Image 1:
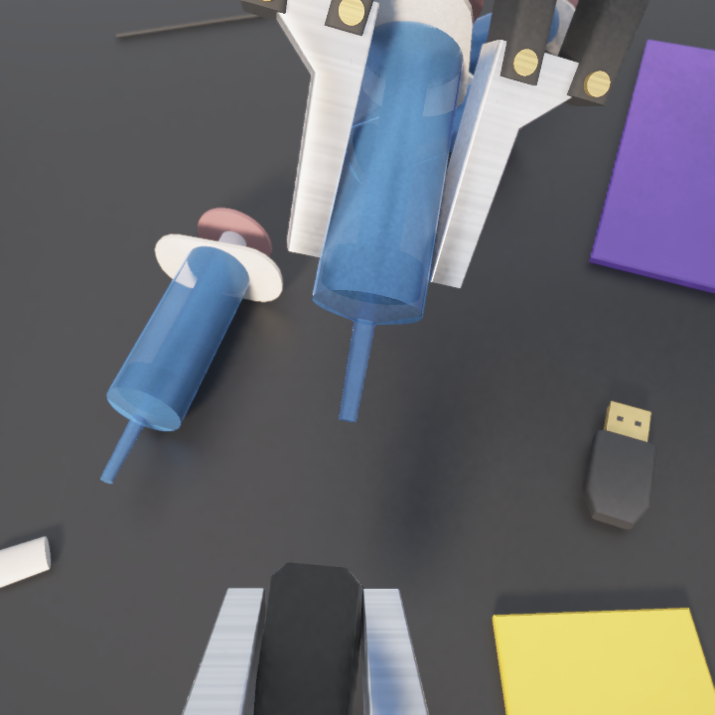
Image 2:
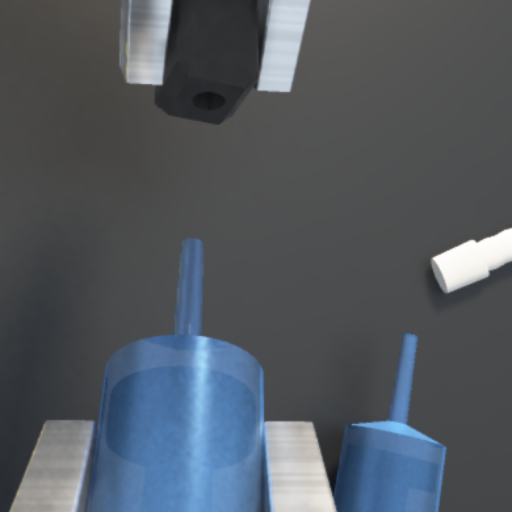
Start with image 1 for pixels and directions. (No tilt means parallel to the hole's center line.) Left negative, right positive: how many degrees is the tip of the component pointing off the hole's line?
-4°
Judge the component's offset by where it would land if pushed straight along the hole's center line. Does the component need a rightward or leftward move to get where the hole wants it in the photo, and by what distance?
Leftward, 2.3 mm
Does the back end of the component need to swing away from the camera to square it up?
Yes
